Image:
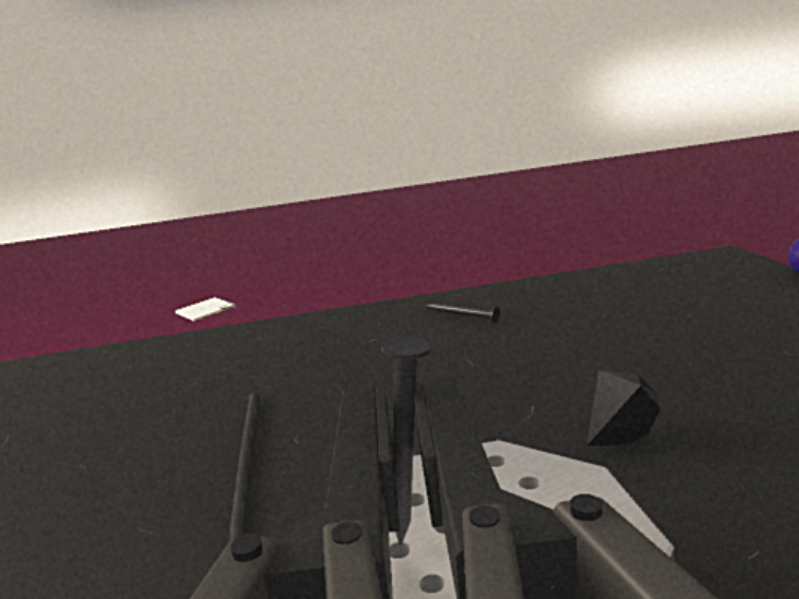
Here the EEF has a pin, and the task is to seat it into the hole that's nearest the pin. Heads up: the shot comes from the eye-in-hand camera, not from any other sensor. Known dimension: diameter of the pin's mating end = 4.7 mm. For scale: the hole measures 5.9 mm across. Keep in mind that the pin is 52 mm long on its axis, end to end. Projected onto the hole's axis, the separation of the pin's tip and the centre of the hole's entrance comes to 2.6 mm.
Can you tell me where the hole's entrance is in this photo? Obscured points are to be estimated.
x=398, y=550
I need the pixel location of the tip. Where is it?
x=400, y=544
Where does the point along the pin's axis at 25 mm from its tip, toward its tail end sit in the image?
x=403, y=454
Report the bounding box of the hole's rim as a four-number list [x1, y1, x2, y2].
[386, 542, 410, 558]
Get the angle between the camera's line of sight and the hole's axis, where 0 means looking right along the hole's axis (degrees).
50
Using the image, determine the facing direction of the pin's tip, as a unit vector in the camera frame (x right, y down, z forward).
[-0.01, 0.93, 0.36]
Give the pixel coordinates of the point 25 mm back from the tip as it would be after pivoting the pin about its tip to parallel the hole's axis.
x=388, y=456
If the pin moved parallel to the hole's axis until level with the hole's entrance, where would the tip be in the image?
x=401, y=552
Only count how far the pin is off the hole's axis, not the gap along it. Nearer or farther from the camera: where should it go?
farther
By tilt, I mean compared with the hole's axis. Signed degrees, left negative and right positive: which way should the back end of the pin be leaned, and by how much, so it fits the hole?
-8°
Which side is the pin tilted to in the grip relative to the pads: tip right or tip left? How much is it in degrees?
7 degrees left
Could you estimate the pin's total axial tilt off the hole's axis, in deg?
8
